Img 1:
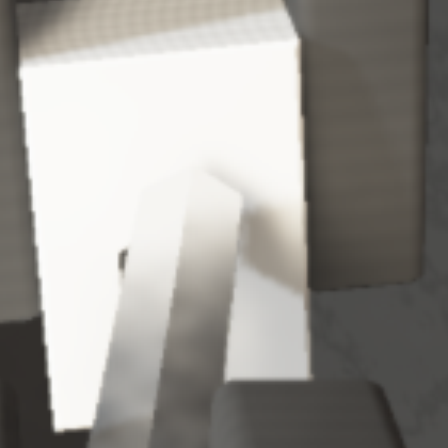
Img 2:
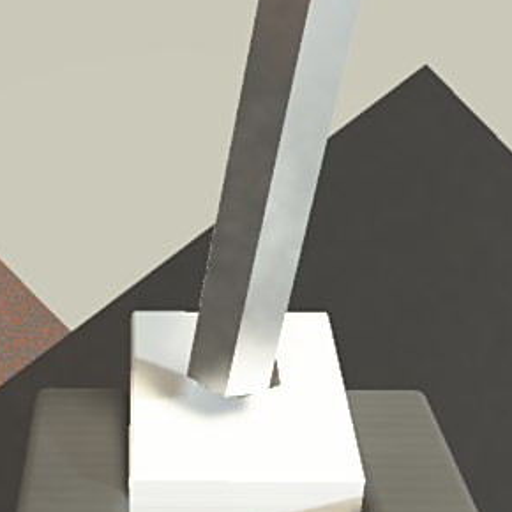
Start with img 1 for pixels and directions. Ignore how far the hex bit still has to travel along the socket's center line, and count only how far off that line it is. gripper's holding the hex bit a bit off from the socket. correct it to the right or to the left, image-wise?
to the left
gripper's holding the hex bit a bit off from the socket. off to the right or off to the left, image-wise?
to the right
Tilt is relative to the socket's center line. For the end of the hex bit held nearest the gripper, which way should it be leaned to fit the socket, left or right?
right
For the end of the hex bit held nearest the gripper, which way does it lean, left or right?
left
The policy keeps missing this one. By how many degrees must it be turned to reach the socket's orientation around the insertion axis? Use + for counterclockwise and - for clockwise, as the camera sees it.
7°
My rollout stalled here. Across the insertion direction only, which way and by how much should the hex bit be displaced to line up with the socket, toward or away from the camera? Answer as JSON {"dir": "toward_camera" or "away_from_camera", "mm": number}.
{"dir": "away_from_camera", "mm": 5.3}
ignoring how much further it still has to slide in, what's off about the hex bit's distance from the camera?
it's too close
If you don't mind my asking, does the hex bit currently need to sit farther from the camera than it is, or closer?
farther
